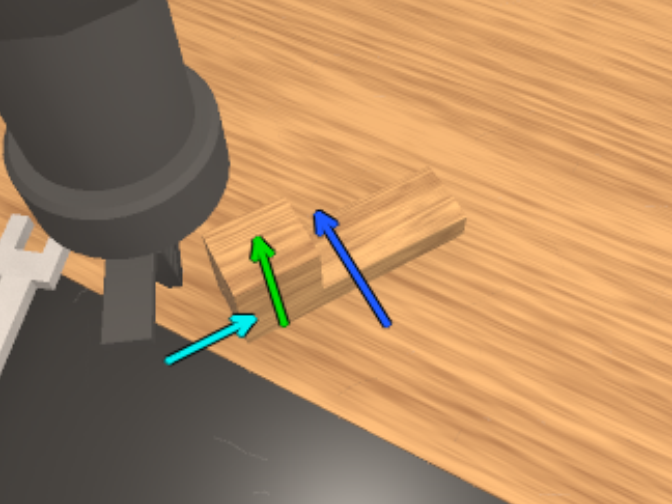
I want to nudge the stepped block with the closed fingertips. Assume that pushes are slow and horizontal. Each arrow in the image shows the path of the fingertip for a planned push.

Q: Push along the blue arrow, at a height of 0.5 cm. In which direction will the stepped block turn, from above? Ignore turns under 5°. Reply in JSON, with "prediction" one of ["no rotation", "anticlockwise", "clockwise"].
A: {"prediction": "anticlockwise"}
